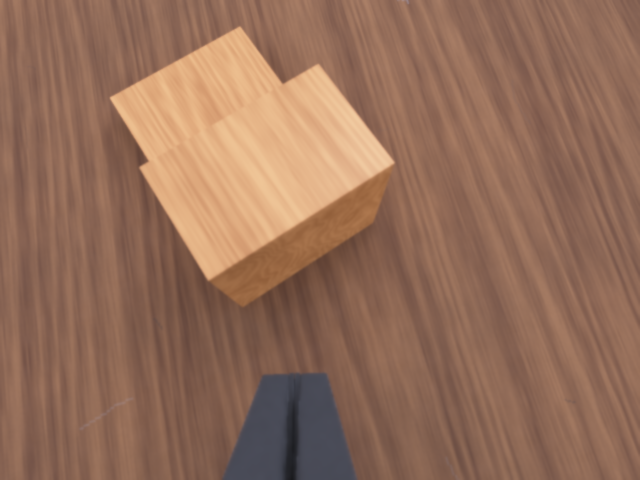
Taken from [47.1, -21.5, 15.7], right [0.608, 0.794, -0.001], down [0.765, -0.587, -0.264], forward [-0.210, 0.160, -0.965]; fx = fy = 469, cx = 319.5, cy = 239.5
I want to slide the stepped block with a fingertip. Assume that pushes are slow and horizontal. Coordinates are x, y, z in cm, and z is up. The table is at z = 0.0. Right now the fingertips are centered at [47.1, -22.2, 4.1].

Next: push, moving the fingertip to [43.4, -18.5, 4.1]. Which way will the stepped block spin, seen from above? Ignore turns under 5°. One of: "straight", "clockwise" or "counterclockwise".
counterclockwise

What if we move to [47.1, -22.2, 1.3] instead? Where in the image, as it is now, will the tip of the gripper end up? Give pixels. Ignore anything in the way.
[300, 384]

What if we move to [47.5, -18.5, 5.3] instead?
[438, 299]

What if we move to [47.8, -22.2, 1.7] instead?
[313, 404]
